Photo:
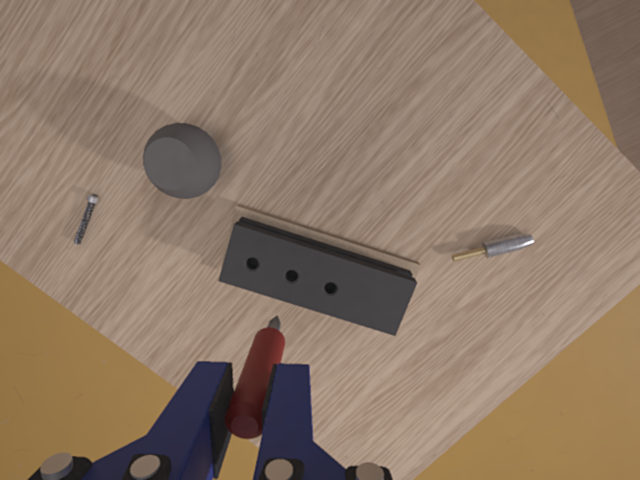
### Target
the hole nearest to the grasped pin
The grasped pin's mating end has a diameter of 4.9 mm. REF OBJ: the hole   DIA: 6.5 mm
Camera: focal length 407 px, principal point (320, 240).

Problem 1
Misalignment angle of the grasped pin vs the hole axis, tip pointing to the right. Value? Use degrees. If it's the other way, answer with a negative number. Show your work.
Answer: Tip at (277, 316)
50 mm back along its center line: (251, 401)
If it were straight, that would be at (252, 401)
The difference has a component of 0.1 px to the left
At about 3.94 px/mm, that's 0.1 / 3.94 = 0.0 mm
Its rear end leans asin(0.0 / 50) = 0° that way
Final answer: 0
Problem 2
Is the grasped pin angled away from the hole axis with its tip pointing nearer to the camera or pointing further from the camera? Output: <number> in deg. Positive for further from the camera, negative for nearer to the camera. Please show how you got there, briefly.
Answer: Tip at (277, 316)
50 mm back along its center line: (251, 401)
If it were straight, that would be at (252, 401)
The difference has a component of 0.0 px further from the camera
At about 3.39 px/mm, that's 0.0 / 3.39 = 0.0 mm
Its rear end leans asin(0.0 / 50) = 0° that way
Final answer: 0
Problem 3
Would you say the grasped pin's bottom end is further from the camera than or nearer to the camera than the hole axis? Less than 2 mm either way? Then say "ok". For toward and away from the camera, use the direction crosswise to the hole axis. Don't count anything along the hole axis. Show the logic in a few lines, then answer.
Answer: Tip at (277, 316), hole at (291, 276)
Gap along the axis ≈ 55.3 mm
Pushed straight in, it lands at (290, 268)
Its miss has a component of 7.4 px nearer to the camera
Scale that way ≈ 1.87 px/mm
Offset = 7.4 / 1.87 = 4.0 mm
Final answer: Nearer
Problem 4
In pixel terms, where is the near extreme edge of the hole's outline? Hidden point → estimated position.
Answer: (293, 270)
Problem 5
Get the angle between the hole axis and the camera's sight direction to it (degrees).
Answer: 20 degrees
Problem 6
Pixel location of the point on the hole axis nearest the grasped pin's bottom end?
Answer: (277, 326)
